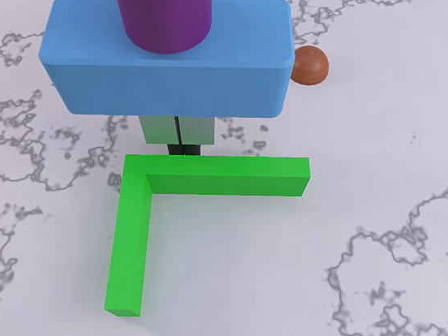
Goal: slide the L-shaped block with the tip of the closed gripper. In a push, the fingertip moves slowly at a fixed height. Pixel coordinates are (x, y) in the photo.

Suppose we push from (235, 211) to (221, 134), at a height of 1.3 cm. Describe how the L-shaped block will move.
It slides, and turns counterclockwise by about 35° (seen from above).
